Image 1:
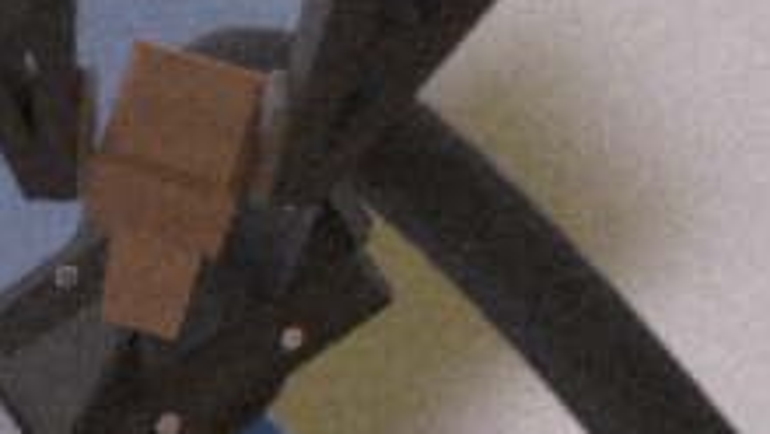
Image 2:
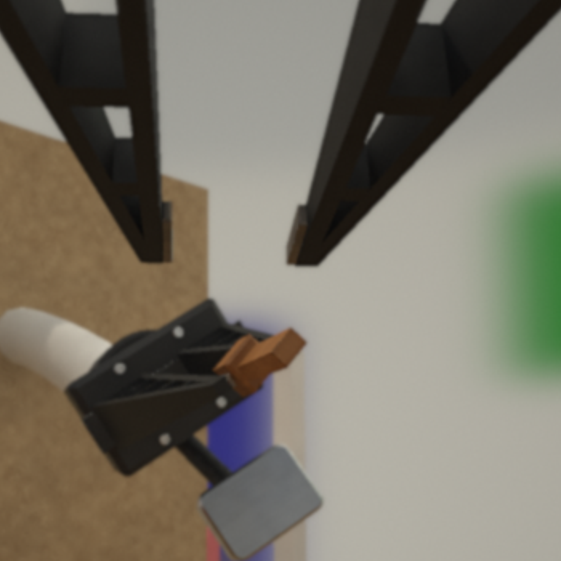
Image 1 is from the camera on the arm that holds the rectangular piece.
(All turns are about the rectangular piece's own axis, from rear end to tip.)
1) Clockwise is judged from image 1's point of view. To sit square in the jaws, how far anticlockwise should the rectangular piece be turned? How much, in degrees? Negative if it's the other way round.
16
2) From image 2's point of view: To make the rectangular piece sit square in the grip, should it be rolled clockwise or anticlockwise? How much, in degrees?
clockwise, 16°
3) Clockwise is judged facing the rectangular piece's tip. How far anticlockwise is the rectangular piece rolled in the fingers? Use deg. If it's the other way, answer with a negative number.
16
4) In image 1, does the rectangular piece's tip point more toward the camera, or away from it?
away
